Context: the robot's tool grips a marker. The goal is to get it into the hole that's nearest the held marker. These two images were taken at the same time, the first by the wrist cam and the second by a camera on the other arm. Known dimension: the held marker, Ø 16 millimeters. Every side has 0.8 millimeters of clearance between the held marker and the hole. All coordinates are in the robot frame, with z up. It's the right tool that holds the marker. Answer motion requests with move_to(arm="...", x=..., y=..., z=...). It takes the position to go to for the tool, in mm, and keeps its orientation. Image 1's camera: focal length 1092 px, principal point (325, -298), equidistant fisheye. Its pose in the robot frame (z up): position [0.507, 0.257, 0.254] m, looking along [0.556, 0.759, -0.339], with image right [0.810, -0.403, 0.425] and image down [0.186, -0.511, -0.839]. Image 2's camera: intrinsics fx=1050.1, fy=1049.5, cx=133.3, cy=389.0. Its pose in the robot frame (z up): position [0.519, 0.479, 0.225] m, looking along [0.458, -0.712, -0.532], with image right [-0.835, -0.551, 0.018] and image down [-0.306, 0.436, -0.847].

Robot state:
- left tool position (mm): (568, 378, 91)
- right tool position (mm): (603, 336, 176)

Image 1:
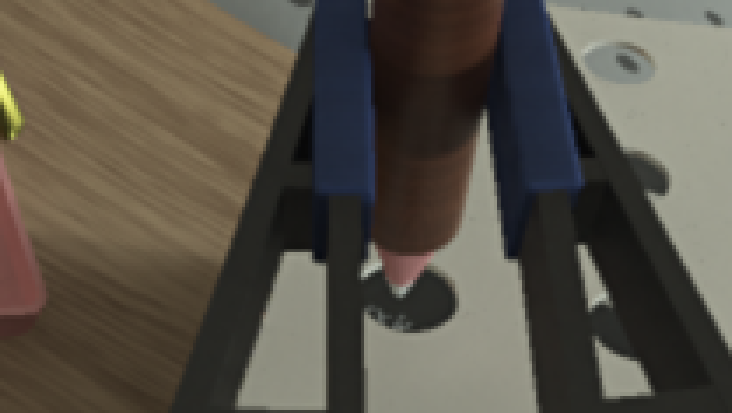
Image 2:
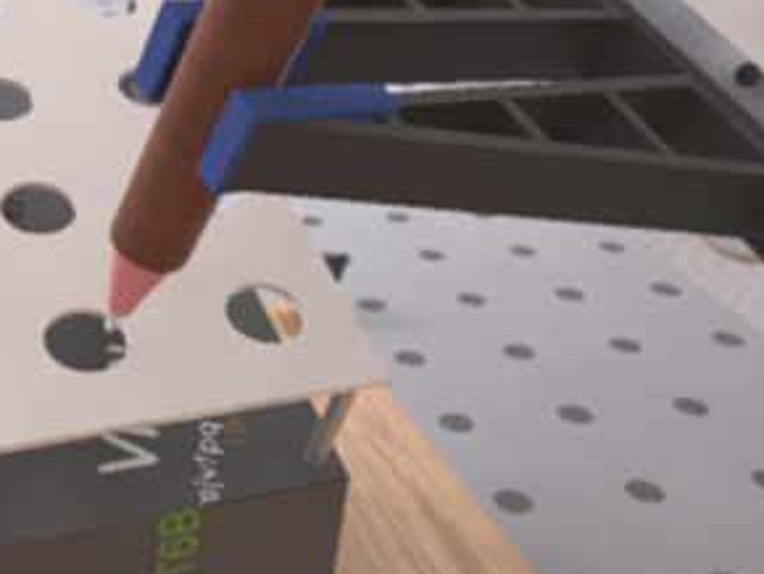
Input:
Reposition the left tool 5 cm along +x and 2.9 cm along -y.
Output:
move_to(arm="left", x=618, y=349, z=91)
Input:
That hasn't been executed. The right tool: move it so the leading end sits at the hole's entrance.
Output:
move_to(arm="right", x=608, y=337, z=172)
